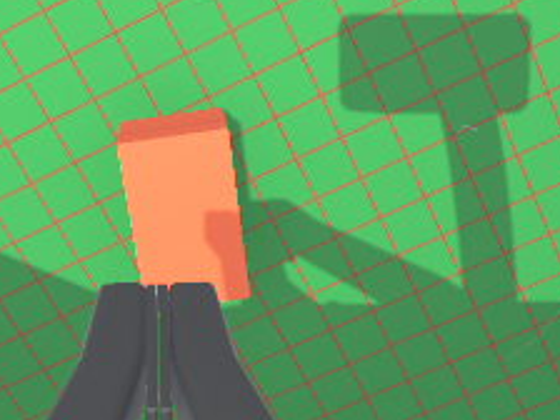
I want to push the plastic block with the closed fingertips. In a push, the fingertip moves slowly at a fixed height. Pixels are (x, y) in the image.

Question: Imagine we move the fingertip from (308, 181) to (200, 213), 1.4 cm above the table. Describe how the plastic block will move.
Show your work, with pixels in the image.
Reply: In the image, it goes mostly left.
The center of mass is at (184, 209). Projected to the push's height, it's at (185, 215).
The push's line passes through the center of mass.
Pushing left, through the center of mass, slides it with almost no turn.
Answer: It slides along with almost no turn.
